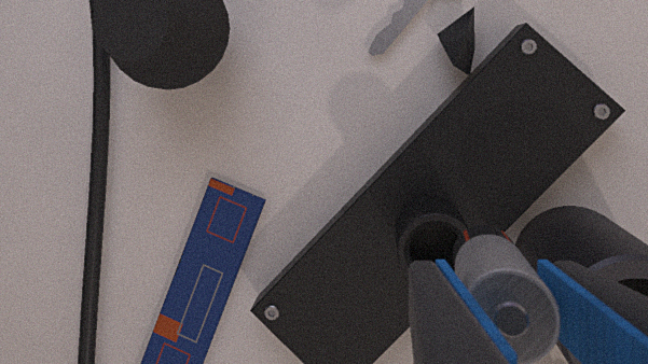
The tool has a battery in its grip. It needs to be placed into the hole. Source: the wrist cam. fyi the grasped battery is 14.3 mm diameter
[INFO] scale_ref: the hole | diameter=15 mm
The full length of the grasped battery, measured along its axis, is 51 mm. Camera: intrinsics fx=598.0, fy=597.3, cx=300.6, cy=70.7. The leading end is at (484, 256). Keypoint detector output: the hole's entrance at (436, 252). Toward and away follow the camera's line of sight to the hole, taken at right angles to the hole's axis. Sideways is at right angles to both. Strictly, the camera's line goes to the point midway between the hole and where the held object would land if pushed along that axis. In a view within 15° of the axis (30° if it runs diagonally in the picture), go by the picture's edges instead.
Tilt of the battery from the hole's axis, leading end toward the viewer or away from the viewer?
Away
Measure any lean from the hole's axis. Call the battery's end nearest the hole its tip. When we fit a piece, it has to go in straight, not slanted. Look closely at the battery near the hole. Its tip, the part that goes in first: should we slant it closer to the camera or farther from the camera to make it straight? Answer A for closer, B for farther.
A
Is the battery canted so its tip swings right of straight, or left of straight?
Right
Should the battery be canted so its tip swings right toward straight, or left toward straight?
Left
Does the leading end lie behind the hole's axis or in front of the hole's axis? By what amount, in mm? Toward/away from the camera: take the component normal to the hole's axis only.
In front, 4.5 mm
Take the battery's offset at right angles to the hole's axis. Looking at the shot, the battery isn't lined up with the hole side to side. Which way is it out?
Right
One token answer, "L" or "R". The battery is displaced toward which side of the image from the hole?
R
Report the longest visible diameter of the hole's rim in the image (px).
55 px
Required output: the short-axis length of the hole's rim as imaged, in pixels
52 px
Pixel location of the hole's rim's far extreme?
(447, 277)
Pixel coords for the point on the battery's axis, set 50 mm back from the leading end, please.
(510, 318)
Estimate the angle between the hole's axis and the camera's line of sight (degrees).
18 deg
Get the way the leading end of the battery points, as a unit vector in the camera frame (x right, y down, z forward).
[0.22, 0.11, 0.97]
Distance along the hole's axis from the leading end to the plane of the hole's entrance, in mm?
28.0 mm
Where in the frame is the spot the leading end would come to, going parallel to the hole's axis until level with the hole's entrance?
(467, 224)
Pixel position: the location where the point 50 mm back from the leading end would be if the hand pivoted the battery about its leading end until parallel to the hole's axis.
(543, 362)
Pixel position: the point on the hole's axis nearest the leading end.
(448, 290)
